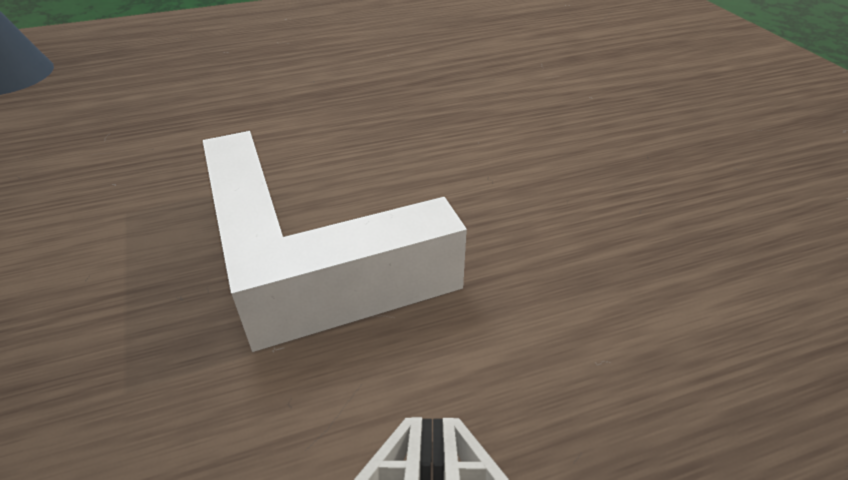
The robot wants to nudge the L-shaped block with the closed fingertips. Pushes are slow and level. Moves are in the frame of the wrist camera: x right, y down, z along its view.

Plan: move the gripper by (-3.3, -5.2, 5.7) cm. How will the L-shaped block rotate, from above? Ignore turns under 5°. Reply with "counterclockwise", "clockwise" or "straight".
counterclockwise

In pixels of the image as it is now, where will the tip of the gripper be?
(335, 222)

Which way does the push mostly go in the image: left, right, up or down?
up

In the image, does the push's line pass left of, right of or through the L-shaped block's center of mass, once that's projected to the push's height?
Right of it
